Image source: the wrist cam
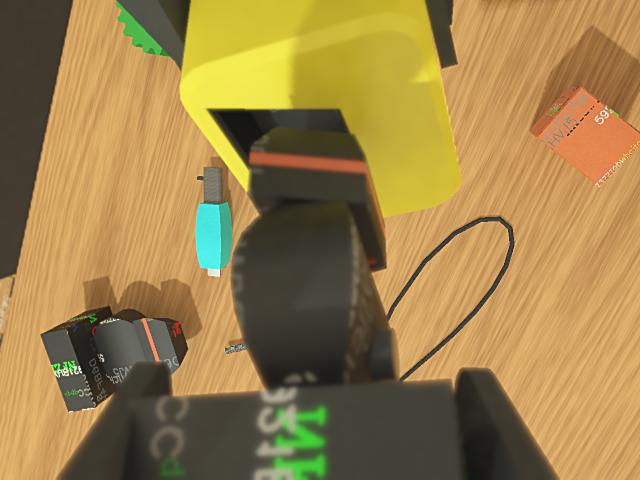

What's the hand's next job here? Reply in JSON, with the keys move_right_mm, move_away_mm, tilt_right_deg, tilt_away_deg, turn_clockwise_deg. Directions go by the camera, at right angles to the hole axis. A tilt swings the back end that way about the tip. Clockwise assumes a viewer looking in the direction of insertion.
{"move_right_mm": -4.5, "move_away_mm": 7.3, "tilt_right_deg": 3, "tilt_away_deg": 0, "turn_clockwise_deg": -5}

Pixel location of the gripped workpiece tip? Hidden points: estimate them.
[328, 166]

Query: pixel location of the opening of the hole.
[304, 164]

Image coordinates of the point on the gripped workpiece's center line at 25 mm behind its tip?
[327, 291]

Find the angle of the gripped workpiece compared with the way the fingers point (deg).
43

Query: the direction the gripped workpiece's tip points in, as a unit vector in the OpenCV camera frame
[0.01, -0.85, 0.52]

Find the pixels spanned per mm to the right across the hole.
5.1

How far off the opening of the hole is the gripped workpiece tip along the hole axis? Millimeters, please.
6.8 mm

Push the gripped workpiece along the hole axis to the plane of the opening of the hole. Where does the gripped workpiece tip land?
[327, 137]
